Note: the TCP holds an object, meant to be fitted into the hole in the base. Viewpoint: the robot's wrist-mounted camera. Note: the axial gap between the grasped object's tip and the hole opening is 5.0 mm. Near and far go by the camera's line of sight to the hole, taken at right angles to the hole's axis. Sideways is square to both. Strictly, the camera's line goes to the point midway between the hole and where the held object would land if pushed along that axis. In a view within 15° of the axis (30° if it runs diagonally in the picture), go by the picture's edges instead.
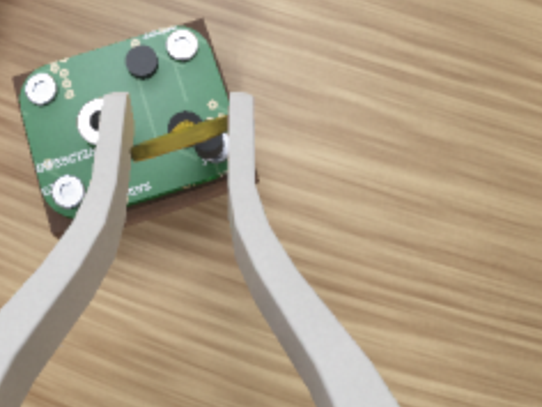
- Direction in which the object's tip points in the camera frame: [0.01, 0.07, 1.00]
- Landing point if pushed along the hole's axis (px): (189, 137)
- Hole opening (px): (100, 120)
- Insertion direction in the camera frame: [0.00, 0.39, 0.92]

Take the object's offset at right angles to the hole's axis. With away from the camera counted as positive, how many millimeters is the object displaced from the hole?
-10.2 mm

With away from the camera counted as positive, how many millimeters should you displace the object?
10.2 mm
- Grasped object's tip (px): (187, 131)

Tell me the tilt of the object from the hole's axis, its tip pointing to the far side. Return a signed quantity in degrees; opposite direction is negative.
17

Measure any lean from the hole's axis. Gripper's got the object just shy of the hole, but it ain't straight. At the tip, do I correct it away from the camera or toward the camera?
Toward
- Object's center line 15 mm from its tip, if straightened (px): (181, 108)

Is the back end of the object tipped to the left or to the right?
left
